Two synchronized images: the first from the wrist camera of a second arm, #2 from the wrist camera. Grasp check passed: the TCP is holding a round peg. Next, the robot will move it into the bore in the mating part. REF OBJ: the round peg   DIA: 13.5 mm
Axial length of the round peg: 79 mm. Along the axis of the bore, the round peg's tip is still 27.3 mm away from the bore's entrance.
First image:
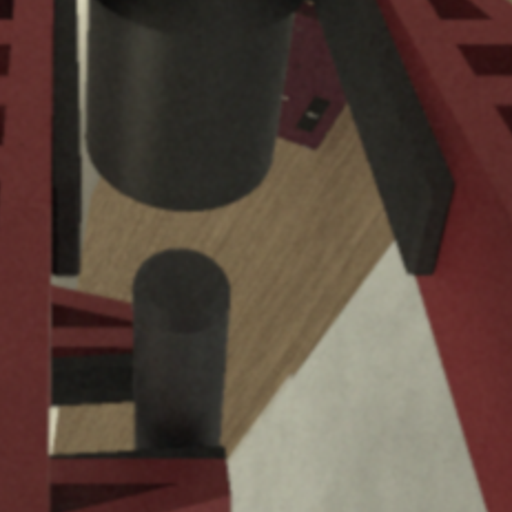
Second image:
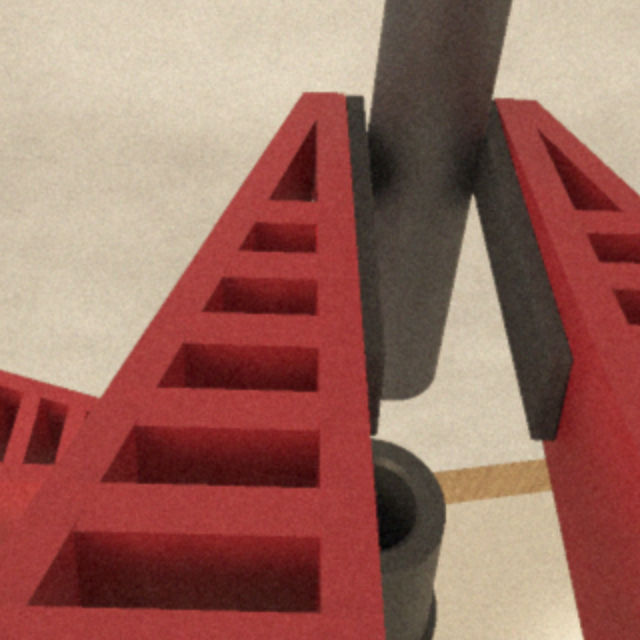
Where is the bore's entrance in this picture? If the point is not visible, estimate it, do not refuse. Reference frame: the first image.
(178, 140)
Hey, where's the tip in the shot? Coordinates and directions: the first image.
(181, 282)
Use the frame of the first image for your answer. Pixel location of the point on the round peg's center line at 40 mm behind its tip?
(177, 437)
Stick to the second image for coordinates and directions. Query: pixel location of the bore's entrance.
(369, 502)
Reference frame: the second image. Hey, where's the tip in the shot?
(385, 370)
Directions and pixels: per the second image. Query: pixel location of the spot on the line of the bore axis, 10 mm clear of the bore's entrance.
(374, 461)
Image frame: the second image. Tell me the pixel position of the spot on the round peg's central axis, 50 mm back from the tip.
(438, 54)
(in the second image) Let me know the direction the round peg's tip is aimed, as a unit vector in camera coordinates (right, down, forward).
[-0.08, 0.86, 0.51]
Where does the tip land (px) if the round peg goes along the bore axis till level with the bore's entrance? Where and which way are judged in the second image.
(371, 490)
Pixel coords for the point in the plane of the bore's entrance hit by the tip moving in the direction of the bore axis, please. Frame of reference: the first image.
(195, 138)
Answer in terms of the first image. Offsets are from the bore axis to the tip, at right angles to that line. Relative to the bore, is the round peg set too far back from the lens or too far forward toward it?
Too far back from the lens, 0.7 mm.
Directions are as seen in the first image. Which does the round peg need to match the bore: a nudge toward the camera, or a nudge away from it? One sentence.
It needs a nudge toward the camera.
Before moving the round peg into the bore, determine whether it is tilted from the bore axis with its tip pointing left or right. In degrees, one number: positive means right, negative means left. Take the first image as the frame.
-2
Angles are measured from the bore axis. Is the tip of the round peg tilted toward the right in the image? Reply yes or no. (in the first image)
no
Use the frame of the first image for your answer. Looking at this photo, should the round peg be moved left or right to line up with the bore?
It should be moved left.
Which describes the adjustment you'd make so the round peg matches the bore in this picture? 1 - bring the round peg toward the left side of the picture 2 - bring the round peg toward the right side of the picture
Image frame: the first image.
1
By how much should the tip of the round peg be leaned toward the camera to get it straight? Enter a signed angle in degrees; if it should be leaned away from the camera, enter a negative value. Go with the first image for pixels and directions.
-3°
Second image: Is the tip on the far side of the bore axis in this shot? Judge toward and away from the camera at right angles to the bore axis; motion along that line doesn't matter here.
Yes
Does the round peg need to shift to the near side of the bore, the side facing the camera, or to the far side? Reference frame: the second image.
near
